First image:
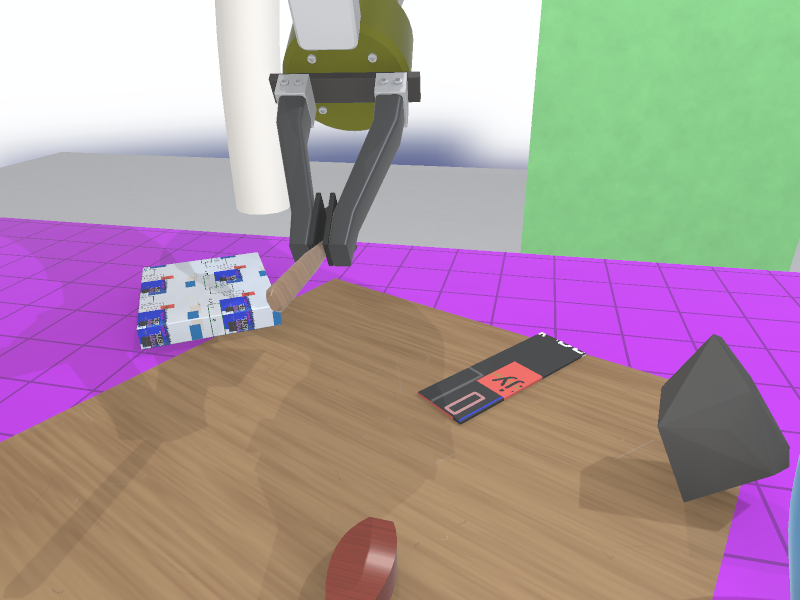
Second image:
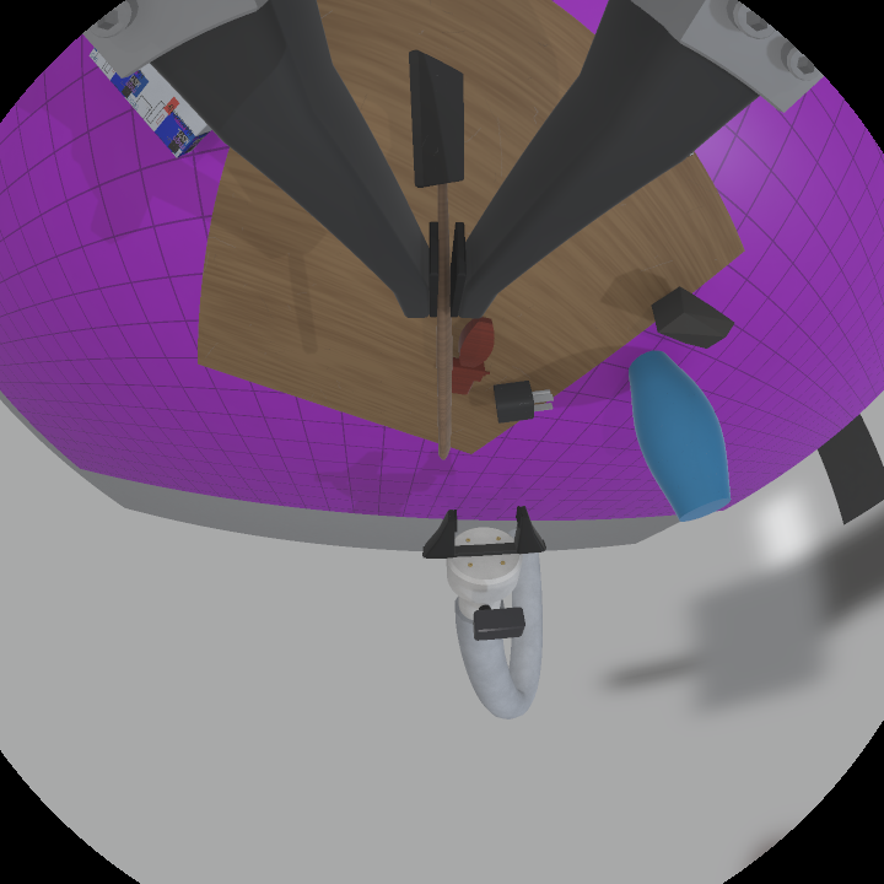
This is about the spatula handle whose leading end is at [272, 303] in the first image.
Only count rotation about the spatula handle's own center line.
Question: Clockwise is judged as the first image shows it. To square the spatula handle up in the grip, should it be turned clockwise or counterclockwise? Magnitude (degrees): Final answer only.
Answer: clockwise, 25.1 degrees
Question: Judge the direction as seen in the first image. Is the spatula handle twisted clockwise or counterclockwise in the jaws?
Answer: counterclockwise
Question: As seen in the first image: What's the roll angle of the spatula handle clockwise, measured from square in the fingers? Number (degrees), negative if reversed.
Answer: -25.1
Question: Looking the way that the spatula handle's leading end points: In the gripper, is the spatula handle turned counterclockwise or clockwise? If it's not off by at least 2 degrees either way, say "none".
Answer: clockwise
